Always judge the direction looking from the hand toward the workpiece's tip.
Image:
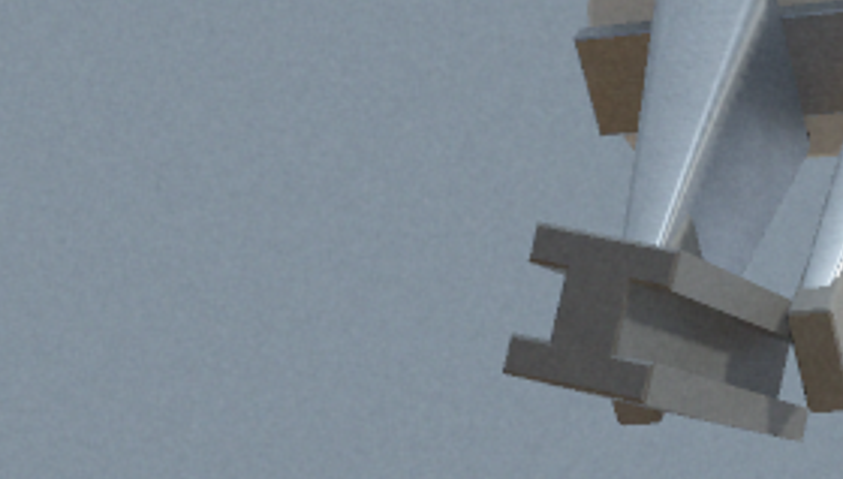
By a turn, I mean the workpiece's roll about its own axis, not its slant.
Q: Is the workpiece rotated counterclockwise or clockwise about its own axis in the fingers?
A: Counterclockwise

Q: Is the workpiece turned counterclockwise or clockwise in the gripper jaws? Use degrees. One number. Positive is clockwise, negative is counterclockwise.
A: -15.1

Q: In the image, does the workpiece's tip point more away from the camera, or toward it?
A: Toward
